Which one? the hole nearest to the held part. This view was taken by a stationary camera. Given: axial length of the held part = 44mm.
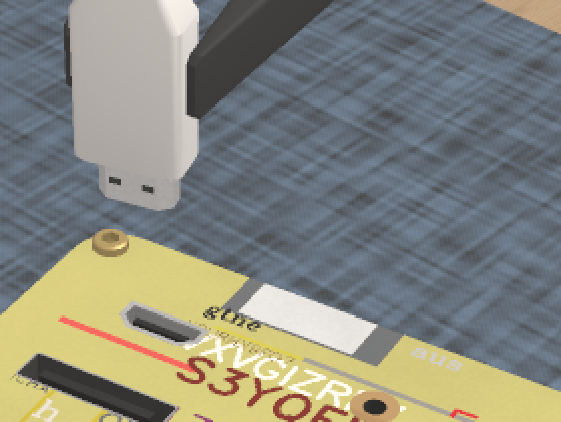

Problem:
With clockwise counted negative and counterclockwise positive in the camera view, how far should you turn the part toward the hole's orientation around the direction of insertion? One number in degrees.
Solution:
-8.4°
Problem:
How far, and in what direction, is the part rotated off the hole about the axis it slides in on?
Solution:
8.4 degrees counterclockwise
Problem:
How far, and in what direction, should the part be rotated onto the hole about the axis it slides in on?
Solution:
8.4 degrees clockwise
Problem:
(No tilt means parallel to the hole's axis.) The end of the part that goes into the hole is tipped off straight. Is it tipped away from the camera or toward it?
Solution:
away
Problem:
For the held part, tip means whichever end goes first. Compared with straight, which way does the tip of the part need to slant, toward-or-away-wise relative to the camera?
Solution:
Toward the camera
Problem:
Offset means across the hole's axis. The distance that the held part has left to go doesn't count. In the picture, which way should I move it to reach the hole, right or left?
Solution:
right
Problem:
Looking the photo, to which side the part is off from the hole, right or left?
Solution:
Left
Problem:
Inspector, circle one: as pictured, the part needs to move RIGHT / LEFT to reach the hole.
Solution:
Right
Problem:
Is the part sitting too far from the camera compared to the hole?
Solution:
No
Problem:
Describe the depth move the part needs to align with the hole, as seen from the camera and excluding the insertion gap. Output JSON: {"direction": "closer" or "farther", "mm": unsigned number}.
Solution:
{"direction": "farther", "mm": 2.5}
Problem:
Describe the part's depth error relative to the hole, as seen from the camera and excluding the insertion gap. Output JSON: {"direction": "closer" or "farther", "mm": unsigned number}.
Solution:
{"direction": "closer", "mm": 2.5}
